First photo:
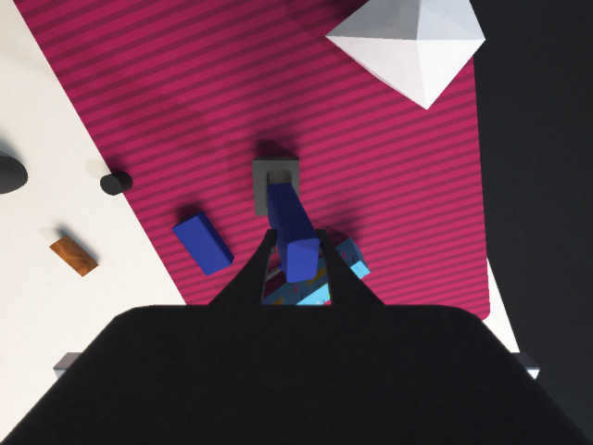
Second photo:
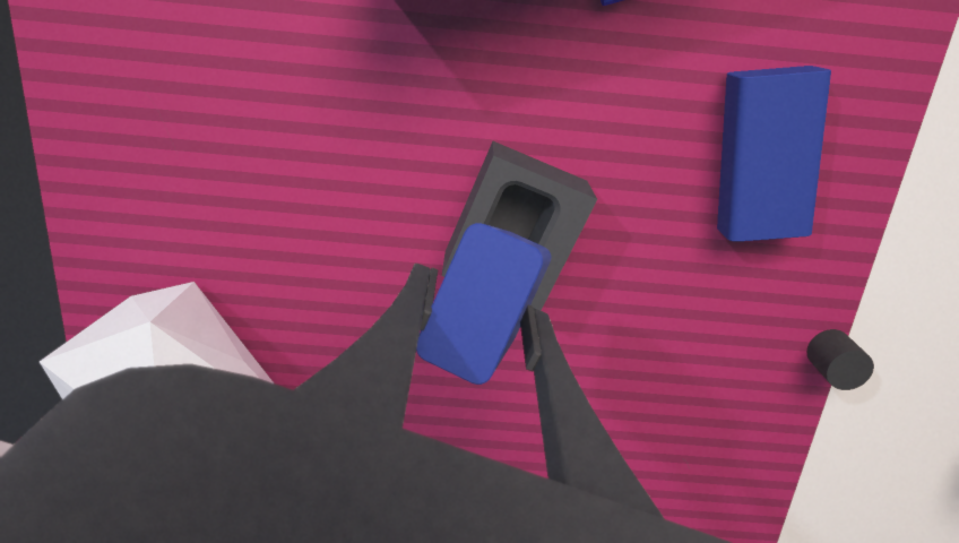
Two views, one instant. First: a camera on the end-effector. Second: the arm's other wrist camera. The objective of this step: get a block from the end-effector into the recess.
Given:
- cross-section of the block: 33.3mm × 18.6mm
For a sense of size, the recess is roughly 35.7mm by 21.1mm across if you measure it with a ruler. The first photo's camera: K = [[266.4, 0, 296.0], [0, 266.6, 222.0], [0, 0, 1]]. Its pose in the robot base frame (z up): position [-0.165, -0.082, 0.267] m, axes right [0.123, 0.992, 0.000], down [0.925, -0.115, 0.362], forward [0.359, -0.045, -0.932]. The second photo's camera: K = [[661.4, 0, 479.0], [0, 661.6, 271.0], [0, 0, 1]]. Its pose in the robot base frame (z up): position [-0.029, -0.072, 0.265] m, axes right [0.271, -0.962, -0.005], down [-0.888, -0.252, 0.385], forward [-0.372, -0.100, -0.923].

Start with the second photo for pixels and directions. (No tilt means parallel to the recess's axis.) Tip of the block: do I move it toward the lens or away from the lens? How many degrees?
Toward the lens, 21°
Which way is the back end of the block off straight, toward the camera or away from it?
Toward the camera, by 21°.
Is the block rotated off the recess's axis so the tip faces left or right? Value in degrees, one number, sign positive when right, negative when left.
5
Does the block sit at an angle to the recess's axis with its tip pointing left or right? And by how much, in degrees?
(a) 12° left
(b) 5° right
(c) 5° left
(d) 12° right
b
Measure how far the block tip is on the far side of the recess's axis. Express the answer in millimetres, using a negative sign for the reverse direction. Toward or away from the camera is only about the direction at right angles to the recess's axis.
0.2
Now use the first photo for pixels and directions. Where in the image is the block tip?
(279, 202)
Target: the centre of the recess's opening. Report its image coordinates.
(278, 190)
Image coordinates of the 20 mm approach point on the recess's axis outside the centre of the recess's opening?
(276, 195)
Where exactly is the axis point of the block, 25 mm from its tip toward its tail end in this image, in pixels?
(287, 222)
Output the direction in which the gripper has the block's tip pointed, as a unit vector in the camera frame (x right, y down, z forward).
[-0.26, -0.59, 0.77]
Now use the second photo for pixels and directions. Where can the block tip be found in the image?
(505, 287)
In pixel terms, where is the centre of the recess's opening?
(514, 234)
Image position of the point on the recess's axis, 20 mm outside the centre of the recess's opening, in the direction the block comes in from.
(516, 253)
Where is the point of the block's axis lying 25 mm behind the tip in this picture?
(497, 292)
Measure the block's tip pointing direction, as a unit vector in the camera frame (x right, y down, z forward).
[0.14, -0.03, 0.99]
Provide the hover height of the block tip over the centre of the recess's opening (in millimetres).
48.1
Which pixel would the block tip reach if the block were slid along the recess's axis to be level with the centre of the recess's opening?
(501, 236)
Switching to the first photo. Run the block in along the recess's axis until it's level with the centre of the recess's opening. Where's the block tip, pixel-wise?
(282, 187)
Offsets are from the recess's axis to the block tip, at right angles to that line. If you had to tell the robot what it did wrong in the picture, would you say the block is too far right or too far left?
I'd say it's too far right.
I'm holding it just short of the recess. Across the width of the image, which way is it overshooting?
To the right.
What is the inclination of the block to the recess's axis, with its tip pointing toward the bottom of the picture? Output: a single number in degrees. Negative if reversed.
-16
